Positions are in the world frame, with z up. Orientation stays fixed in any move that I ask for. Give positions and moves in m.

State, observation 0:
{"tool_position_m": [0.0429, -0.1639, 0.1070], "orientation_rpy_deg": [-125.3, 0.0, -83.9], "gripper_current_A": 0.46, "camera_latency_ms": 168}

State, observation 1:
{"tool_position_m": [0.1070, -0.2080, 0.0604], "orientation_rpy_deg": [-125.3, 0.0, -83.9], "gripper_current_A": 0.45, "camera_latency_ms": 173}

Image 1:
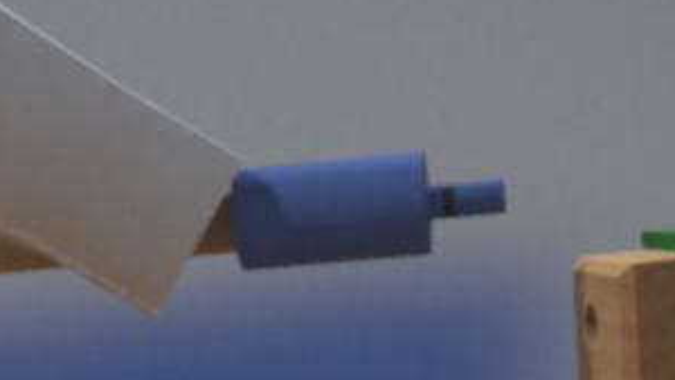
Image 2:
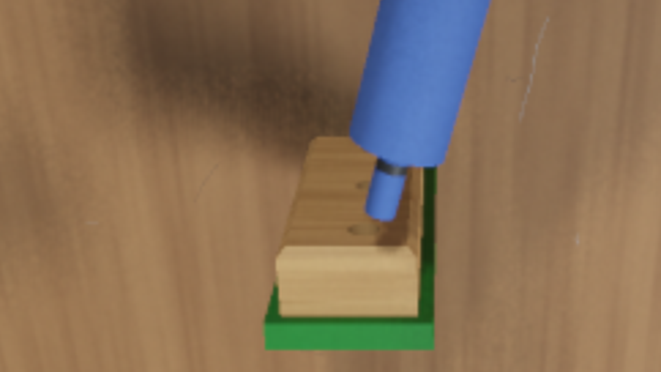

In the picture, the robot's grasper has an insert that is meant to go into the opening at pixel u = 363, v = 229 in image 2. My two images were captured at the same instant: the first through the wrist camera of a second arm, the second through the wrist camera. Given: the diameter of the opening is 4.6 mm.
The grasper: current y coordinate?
-0.2080
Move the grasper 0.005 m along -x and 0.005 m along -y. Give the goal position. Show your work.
Now at [0.1070, -0.2080, 0.0604]
Move by [-0.0050, -0.0050, 0.0000]
x: 0.1070 - 0.0050 = 0.1020
y: -0.2080 - 0.0050 = -0.2130
z: 0.0604 + 0.0000 = 0.0604
Final answer: [0.1020, -0.2130, 0.0604]
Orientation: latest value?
[-125.3, 0.0, -83.9]
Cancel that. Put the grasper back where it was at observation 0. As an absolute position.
[0.0429, -0.1639, 0.1070]
